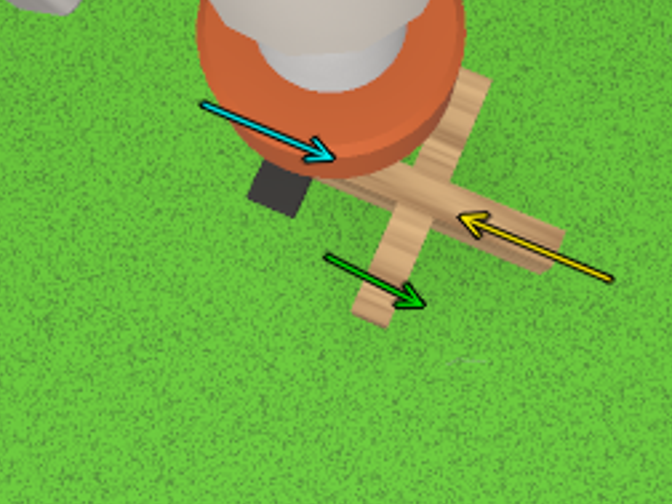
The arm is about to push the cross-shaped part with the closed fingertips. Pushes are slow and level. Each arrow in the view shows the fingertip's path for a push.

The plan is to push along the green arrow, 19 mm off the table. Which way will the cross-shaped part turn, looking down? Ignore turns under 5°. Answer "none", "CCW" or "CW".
CCW
